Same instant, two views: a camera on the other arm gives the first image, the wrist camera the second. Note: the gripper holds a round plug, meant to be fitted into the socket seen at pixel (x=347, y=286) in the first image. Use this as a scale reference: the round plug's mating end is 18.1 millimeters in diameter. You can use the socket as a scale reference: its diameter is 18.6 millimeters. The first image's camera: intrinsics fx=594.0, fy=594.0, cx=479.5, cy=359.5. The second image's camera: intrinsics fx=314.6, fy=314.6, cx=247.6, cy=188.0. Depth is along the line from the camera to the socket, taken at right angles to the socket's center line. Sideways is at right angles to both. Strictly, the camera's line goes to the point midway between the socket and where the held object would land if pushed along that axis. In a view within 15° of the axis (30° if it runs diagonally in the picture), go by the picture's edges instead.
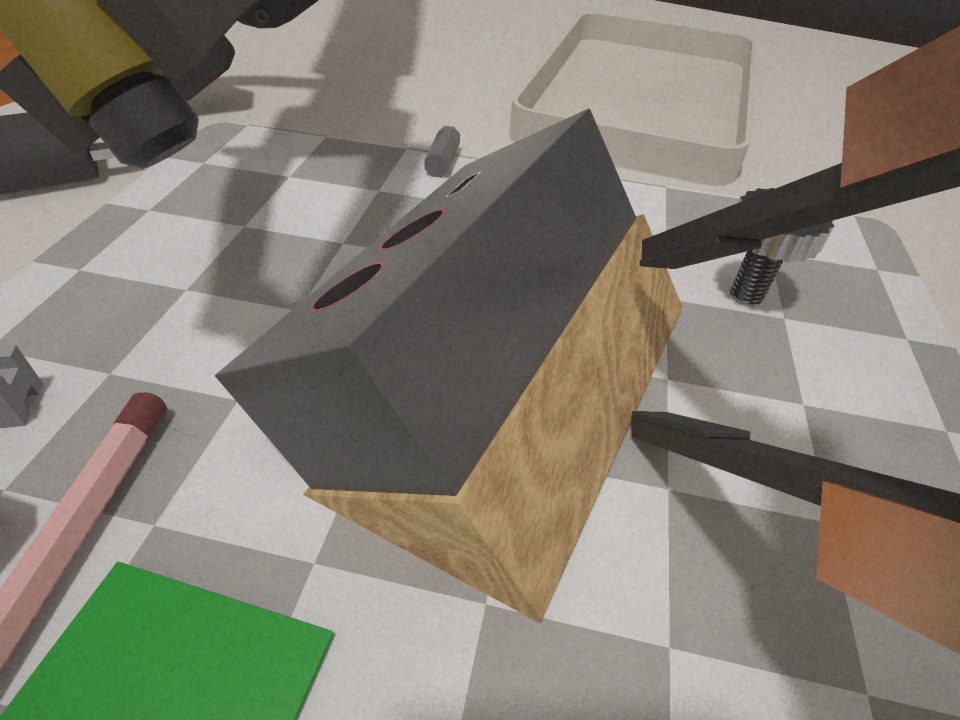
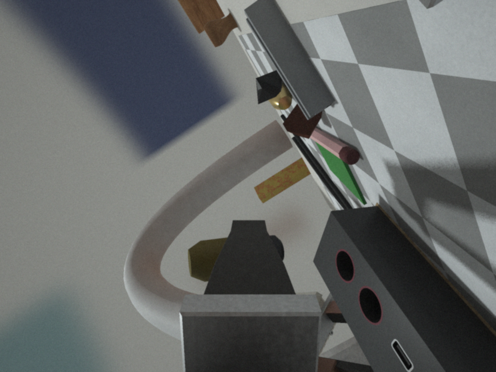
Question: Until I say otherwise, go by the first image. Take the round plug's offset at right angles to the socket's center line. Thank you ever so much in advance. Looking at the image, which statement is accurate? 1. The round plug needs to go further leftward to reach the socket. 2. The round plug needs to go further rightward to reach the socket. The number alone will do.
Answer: 2
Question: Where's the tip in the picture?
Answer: (169, 152)
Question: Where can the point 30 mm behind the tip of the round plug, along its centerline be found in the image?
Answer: (59, 6)
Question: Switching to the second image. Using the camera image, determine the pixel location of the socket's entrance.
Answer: (344, 265)
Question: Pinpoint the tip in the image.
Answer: (280, 250)
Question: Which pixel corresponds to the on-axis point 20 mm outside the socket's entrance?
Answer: (315, 270)
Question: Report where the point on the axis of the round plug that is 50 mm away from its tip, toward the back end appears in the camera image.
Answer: (193, 262)
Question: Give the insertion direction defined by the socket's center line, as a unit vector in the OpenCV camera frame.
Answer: [0.96, -0.08, 0.28]
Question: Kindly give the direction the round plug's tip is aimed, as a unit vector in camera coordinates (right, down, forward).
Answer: [0.96, -0.08, 0.28]
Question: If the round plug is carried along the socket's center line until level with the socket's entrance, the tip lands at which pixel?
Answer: (343, 241)
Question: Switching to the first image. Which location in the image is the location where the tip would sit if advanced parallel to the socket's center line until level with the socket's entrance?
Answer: (292, 317)
